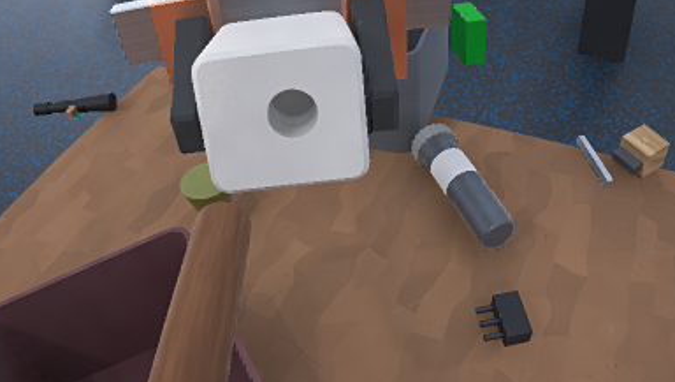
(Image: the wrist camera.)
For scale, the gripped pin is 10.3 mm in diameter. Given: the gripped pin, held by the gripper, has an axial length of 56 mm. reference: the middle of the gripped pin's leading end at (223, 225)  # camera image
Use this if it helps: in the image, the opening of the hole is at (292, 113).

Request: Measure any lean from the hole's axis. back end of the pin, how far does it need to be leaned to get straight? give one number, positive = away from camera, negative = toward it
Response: -5°
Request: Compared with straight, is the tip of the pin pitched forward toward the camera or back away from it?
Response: The tip is pitched forward toward the camera.
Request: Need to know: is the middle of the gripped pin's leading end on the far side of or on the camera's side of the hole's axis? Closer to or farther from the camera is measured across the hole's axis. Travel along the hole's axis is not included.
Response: far side
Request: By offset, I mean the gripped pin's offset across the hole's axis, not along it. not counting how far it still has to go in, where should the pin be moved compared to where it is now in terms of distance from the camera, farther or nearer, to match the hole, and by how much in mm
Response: nearer, 15.0 mm
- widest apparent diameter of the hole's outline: 51 px
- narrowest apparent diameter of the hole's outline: 48 px
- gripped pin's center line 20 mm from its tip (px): (206, 298)
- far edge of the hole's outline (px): (288, 137)
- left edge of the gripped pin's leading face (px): (196, 221)
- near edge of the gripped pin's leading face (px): (226, 202)
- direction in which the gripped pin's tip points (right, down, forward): [0.01, -0.51, 0.86]
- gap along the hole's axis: 24.8 mm
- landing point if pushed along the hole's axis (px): (237, 170)
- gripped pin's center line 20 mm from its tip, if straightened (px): (208, 290)
